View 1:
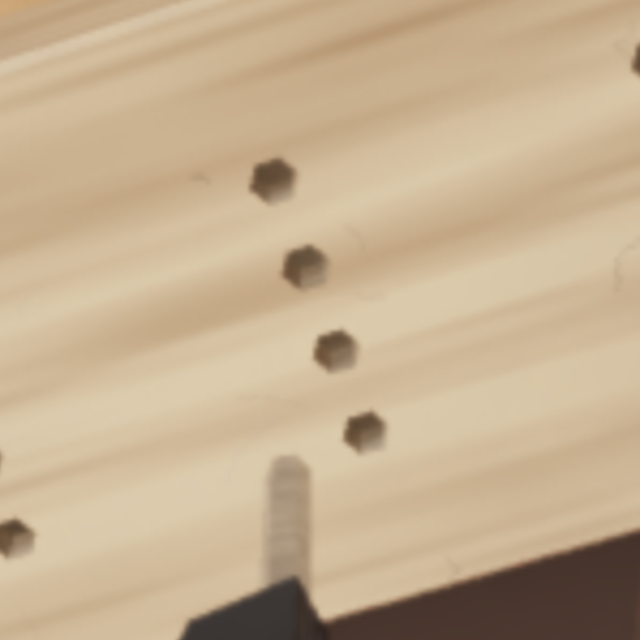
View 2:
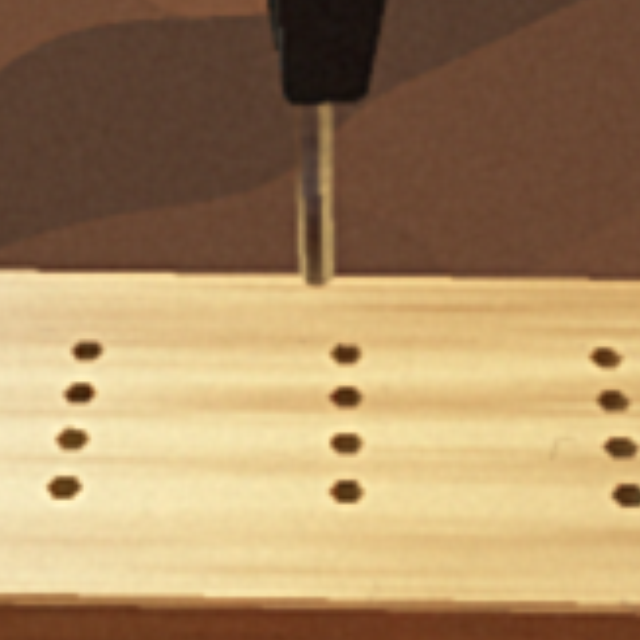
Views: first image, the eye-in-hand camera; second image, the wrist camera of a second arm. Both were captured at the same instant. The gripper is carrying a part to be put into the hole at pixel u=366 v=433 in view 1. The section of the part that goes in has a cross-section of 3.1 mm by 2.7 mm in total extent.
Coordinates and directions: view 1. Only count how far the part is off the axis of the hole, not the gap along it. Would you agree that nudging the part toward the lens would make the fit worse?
Yes
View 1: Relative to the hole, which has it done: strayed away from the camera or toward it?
toward
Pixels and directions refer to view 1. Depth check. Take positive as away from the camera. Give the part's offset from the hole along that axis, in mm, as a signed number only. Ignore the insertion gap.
-7.5
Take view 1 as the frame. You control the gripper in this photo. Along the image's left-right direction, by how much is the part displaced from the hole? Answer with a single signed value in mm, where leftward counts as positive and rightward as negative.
+5.4 mm
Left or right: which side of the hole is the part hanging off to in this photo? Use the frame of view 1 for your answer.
left
